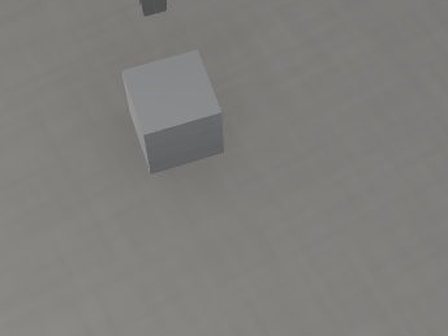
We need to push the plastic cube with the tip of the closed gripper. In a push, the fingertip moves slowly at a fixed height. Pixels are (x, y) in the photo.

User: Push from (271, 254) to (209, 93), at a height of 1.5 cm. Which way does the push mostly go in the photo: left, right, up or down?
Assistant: up

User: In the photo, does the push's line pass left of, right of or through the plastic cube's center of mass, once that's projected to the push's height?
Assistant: Right of it

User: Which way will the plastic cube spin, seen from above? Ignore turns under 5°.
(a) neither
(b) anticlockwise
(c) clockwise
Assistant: b
